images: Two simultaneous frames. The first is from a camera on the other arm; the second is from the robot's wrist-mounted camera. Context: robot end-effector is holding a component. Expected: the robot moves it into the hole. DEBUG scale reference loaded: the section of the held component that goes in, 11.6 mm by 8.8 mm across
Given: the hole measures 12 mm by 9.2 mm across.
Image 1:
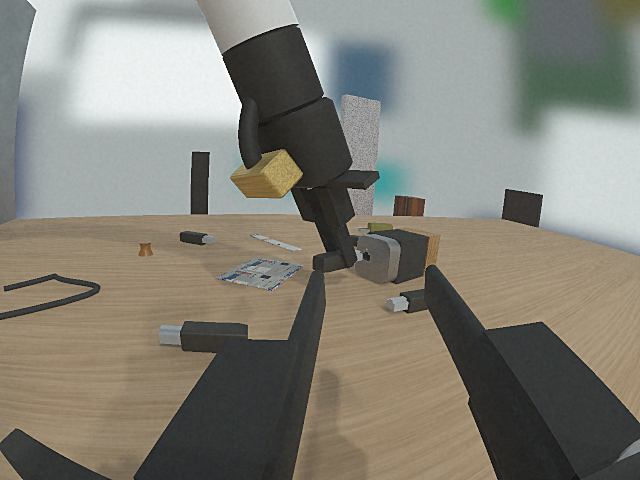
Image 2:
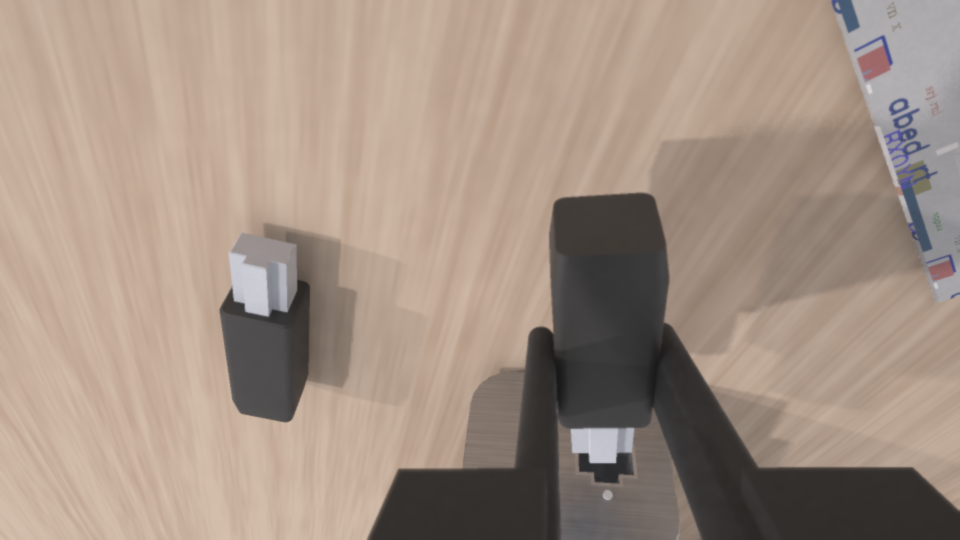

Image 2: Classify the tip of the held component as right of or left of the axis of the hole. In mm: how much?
1.8 mm left

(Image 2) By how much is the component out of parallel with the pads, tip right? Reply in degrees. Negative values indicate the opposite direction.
0

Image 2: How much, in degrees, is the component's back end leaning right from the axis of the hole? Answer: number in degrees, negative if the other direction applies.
-5

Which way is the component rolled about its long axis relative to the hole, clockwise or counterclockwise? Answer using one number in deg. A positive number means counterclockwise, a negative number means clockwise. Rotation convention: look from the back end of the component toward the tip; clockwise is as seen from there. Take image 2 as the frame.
2

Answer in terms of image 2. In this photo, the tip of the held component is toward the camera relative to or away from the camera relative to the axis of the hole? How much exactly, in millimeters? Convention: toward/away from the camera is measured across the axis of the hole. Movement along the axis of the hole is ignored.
4.6 mm toward

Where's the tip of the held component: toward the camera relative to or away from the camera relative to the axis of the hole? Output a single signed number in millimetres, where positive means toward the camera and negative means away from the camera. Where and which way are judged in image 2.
4.6

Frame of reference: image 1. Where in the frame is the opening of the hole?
(365, 257)

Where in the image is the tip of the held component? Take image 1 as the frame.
(358, 255)

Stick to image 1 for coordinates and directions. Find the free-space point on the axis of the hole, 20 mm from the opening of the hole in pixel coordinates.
(352, 259)

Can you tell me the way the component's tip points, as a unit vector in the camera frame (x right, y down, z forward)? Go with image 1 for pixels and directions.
[0.74, -0.10, 0.67]

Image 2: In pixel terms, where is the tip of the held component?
(600, 438)

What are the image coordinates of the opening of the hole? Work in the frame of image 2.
(605, 459)

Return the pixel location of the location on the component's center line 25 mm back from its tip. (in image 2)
(602, 362)

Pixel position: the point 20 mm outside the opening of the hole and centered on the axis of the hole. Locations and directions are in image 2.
(615, 408)

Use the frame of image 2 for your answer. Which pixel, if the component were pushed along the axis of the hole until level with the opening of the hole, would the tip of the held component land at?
(593, 475)

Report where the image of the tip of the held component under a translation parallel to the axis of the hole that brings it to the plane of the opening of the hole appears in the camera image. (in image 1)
(368, 254)
